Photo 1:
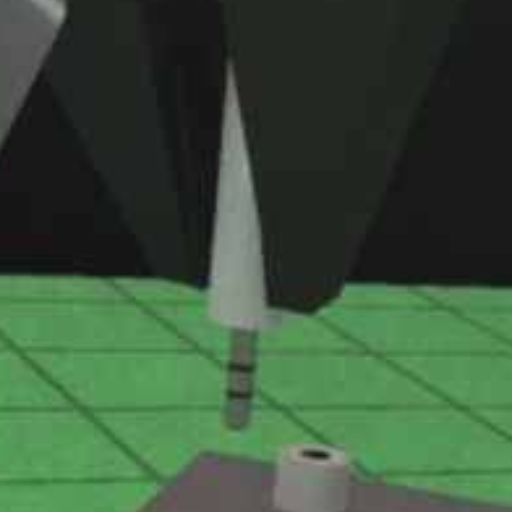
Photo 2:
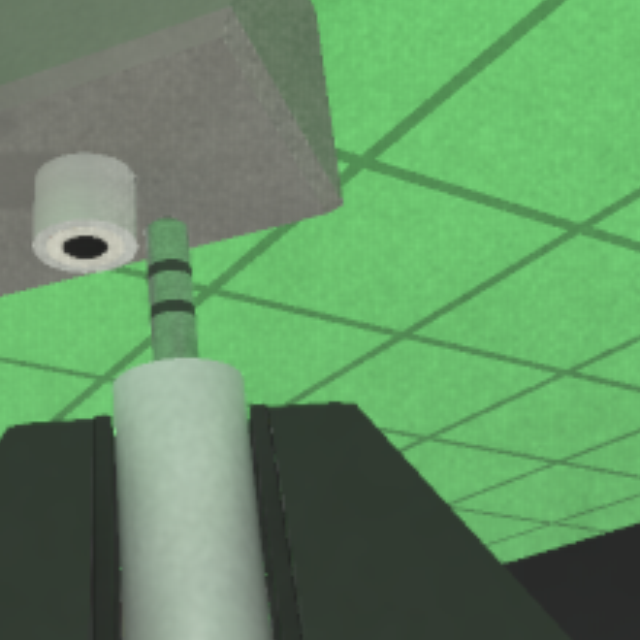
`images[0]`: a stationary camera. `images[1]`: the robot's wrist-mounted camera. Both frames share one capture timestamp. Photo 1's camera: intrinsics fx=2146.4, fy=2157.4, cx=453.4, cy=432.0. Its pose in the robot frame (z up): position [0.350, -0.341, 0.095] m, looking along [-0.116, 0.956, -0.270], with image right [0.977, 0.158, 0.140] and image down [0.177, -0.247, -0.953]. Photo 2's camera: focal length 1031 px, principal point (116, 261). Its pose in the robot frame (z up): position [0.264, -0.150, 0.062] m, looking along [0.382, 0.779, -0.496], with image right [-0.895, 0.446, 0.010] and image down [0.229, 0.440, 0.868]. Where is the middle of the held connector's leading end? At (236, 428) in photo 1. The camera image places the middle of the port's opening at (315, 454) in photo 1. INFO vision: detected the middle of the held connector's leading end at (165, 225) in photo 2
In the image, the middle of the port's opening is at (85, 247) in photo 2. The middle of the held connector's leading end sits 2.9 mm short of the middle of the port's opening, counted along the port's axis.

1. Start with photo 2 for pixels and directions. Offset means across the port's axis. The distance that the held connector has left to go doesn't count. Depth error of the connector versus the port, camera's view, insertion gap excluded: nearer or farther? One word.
nearer
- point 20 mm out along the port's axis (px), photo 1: (335, 303)
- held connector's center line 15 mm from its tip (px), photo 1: (246, 312)
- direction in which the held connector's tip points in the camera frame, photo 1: [-0.11, 0.96, 0.26]
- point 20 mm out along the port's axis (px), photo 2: (84, 463)
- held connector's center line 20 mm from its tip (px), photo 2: (183, 463)
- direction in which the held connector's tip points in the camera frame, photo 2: [-0.04, -0.87, 0.50]
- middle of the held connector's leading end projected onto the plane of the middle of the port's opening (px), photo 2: (164, 194)
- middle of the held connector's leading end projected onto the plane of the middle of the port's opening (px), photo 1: (233, 450)
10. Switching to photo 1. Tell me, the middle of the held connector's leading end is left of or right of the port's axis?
left
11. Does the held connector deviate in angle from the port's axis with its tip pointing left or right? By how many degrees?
right, 1°
